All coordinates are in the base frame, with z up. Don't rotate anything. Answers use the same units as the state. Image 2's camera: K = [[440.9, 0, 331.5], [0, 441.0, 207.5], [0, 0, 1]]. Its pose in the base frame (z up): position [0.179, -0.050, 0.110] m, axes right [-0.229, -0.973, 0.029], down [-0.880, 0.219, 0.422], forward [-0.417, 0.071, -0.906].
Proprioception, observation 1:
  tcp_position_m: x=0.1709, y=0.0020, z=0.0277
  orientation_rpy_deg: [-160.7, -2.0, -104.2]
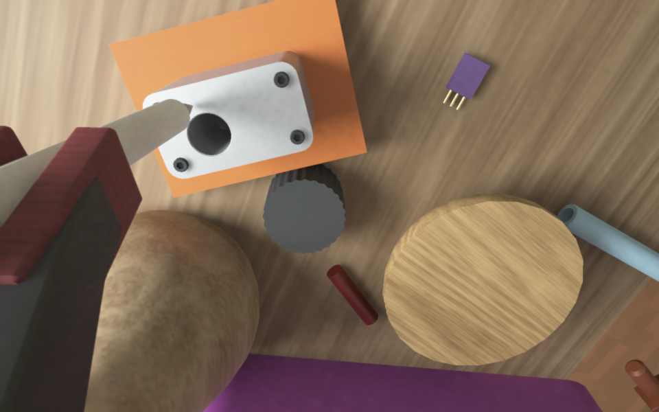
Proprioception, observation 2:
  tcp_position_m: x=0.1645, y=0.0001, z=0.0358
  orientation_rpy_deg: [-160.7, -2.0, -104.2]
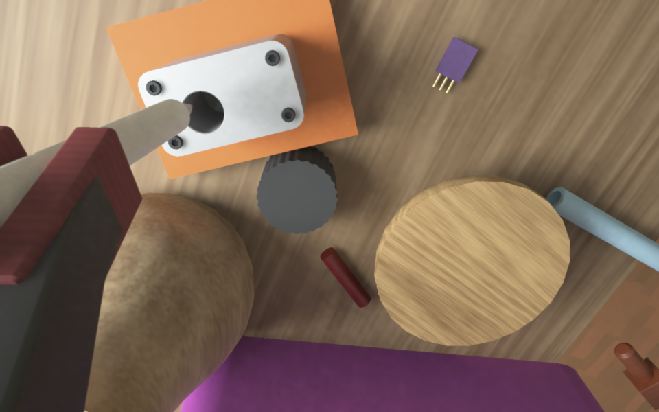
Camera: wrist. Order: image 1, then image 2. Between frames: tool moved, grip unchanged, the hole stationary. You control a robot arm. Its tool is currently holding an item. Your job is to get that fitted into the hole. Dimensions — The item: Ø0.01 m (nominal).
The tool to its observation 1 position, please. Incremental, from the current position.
x=0.0064, y=0.0019, z=-0.0081
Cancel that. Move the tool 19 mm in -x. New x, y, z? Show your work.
Now at x=0.1645, y=0.0001, z=0.0358
Move by x=-0.0190, y=0.0000, z=0.0000
x: 0.1645 - 0.0190 = 0.1455
y: 0.0001 + 0.0000 = 0.0001
z: 0.0358 + 0.0000 = 0.0358
=> x=0.1455, y=0.0001, z=0.0358
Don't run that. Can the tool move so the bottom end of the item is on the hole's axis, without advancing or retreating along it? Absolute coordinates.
x=0.1601, y=-0.0001, z=0.0358
